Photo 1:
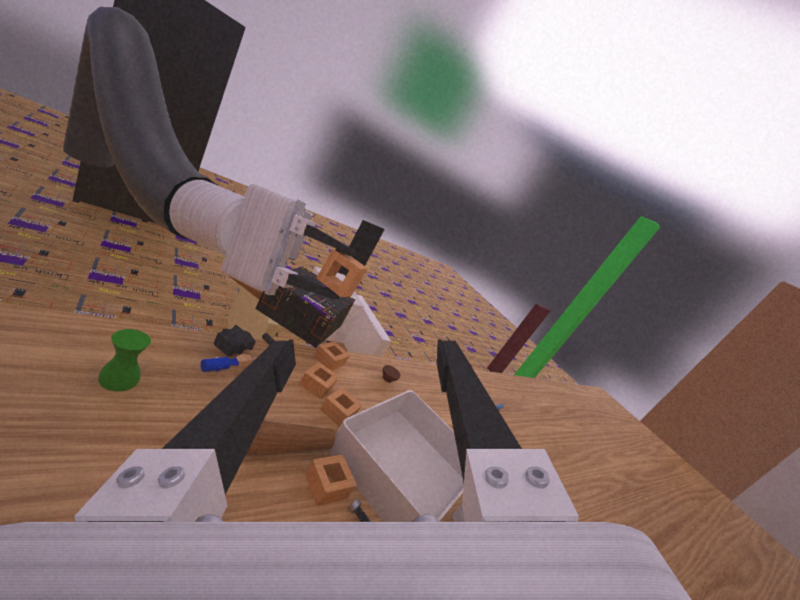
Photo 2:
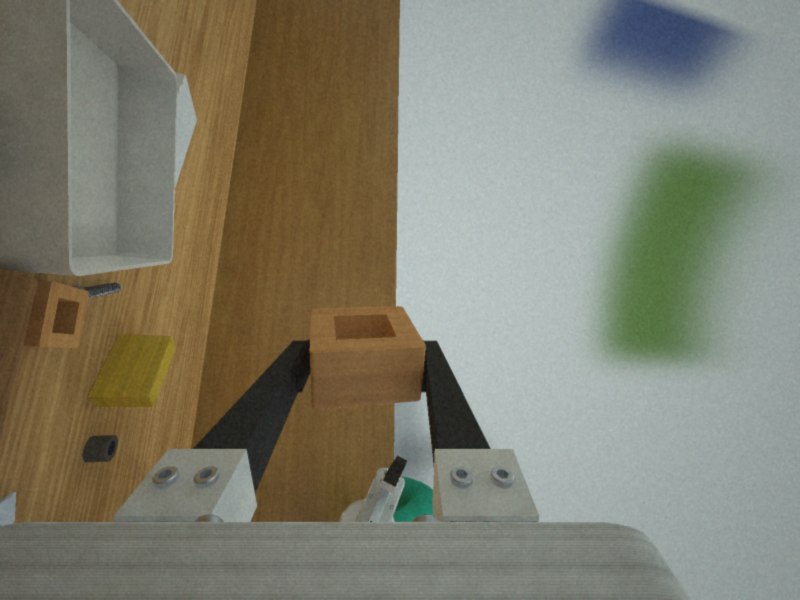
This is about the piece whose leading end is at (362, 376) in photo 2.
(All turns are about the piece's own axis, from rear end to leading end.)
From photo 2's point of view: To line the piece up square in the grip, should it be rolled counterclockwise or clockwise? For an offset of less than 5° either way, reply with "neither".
clockwise
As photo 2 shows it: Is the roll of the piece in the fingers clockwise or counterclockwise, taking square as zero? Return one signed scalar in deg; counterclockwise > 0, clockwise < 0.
+12.0
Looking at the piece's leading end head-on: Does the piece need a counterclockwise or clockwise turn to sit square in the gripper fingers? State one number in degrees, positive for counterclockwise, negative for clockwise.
+12.0
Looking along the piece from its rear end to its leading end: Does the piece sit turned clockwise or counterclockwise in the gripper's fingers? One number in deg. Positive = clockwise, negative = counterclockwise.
-12.0
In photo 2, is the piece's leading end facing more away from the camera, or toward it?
away
